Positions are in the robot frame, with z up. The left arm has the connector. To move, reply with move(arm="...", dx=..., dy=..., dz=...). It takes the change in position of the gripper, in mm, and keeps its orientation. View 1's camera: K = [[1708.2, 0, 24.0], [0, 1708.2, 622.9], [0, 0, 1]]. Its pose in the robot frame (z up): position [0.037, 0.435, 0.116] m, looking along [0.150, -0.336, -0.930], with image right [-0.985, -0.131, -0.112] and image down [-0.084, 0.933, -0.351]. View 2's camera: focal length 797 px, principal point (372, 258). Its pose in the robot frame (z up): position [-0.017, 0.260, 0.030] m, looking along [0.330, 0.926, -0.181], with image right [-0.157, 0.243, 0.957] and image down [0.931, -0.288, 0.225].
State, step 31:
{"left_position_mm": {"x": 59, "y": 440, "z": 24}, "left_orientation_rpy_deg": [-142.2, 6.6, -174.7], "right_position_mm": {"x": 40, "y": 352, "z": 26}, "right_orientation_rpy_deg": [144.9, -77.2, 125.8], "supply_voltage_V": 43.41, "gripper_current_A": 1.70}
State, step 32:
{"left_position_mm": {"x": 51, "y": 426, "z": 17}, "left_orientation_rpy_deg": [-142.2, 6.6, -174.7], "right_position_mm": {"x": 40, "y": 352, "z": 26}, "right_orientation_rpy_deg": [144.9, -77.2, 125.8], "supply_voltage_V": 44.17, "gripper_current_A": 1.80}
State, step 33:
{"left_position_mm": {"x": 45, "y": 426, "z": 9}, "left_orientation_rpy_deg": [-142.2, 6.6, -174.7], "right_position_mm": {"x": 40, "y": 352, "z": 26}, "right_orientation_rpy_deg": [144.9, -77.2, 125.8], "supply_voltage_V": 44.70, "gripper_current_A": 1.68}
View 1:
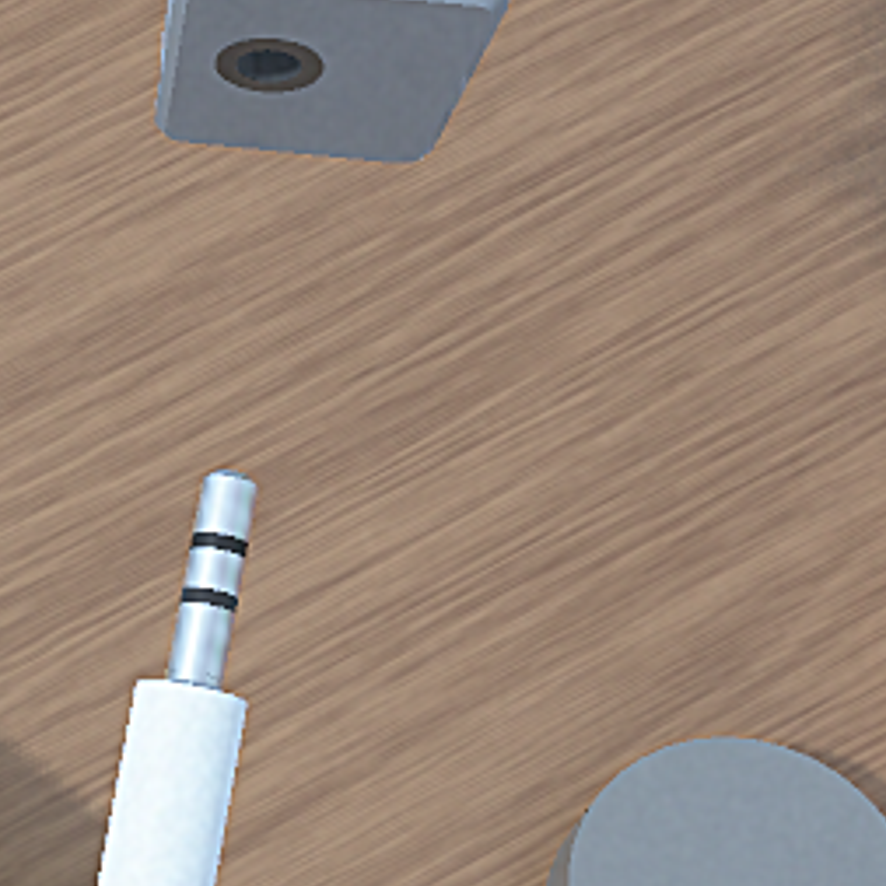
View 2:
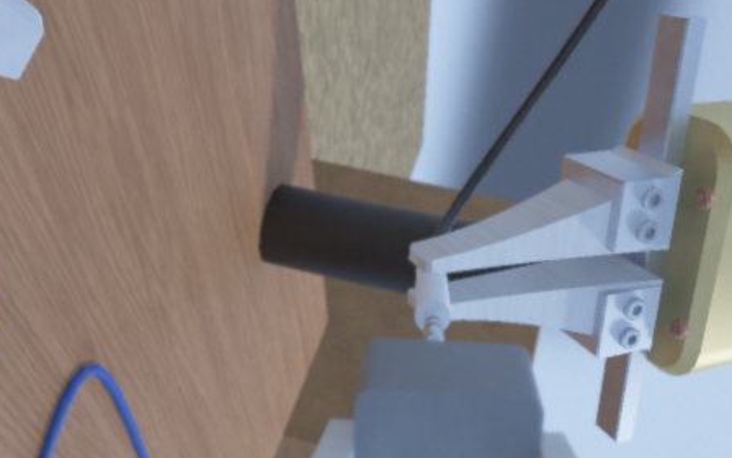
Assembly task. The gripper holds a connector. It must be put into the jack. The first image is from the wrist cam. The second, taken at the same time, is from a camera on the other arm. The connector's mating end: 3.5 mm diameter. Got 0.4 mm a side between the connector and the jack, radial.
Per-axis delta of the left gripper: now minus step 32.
{"x": -6, "y": 0, "z": -8}
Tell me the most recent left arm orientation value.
[-142.2, 6.6, -174.7]
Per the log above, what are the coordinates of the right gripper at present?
{"x": 40, "y": 352, "z": 26}
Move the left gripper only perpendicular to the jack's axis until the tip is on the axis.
move(arm="left", dx=0, dy=0, dz=2)
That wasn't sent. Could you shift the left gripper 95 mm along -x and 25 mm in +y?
move(arm="left", dx=-95, dy=25, dz=0)
